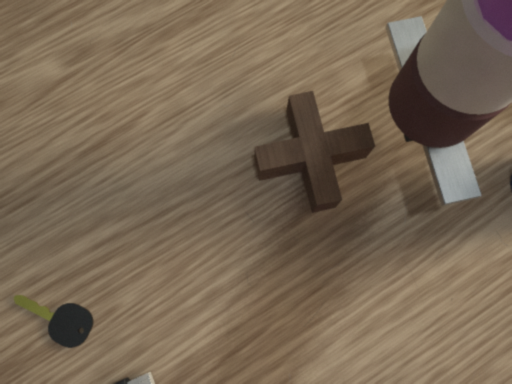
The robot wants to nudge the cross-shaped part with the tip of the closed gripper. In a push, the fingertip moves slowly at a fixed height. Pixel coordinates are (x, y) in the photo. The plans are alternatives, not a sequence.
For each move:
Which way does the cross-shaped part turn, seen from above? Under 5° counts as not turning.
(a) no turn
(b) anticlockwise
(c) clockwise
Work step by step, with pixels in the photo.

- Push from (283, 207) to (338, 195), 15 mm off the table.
Center of mass: (312, 152)
Looking along the push, its line passes 34 mm right of the center of mass.
Pushing on the right turns it counterclockwise.
Answer: b

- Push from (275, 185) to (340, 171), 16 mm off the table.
Center of mass: (312, 152)
Looking along the push, its line passes 18 mm right of the center of mass.
Pushing on the right turns it counterclockwise.
Answer: b

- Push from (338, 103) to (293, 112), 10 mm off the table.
Center of mass: (312, 152)
Looking along the push, its line passes 34 mm right of the center of mass.
Pushing on the right turns it counterclockwise.
Answer: b

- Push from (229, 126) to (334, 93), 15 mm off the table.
Center of mass: (312, 152)
Looking along the push, its line passes 37 mm left of the center of mass.
Pushing on the left turns it clockwise.
Answer: c

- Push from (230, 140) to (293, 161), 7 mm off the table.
Center of mass: (312, 152)
Looking along the push, its line passes 8 mm right of the center of mass.
Pushing on the right turns it counterclockwise.
Answer: b

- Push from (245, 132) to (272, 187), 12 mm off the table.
Center of mass: (312, 152)
Looking along the push, its line passes 37 mm right of the center of mass.
Pushing on the right turns it counterclockwise.
Answer: b

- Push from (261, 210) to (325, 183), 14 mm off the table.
Center of mass: (312, 152)
Looking along the push, its line passes 24 mm right of the center of mass.
Pushing on the right turns it counterclockwise.
Answer: b
